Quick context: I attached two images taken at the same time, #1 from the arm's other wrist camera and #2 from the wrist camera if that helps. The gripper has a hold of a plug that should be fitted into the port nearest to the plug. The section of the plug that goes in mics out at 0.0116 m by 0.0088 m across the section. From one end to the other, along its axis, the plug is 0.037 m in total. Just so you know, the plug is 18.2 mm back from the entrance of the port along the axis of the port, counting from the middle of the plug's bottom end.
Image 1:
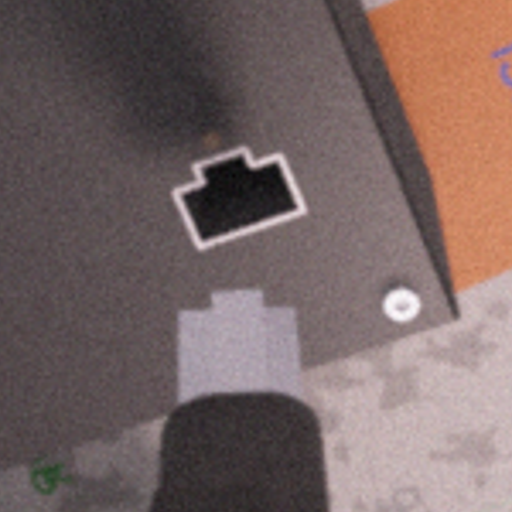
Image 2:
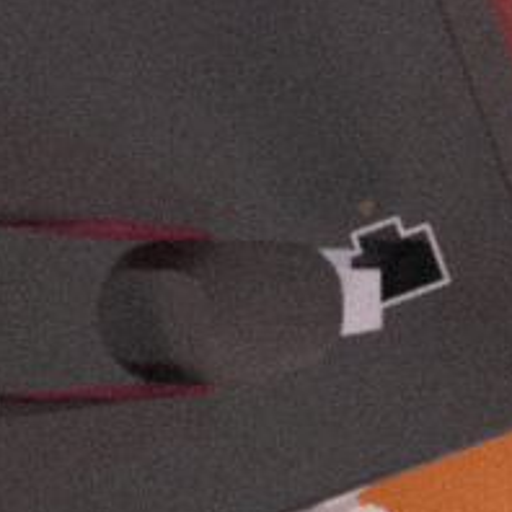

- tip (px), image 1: (237, 333)
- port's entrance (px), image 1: (239, 201)
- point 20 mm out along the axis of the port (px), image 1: (238, 311)
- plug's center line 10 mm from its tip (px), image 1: (240, 403)
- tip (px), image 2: (329, 298)
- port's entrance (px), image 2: (391, 270)
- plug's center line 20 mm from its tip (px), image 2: (246, 307)
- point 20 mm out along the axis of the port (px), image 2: (323, 262)
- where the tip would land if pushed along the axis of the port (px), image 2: (390, 301)
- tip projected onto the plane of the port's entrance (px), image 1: (238, 232)
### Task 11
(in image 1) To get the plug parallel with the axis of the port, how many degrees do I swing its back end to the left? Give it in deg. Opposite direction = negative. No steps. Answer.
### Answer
2
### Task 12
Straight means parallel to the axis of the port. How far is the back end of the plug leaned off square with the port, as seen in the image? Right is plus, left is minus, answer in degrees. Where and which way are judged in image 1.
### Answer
2°
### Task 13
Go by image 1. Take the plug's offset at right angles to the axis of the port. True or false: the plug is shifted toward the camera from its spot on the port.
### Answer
False
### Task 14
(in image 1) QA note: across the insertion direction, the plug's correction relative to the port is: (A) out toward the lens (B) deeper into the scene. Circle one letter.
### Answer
A
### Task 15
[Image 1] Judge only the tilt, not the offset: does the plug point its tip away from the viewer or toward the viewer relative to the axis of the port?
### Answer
toward
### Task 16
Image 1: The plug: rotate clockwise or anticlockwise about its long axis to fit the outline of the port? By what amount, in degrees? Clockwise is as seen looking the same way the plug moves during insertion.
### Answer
21° anticlockwise
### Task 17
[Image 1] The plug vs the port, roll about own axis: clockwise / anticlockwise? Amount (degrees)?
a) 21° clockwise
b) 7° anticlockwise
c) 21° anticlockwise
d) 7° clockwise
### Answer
a
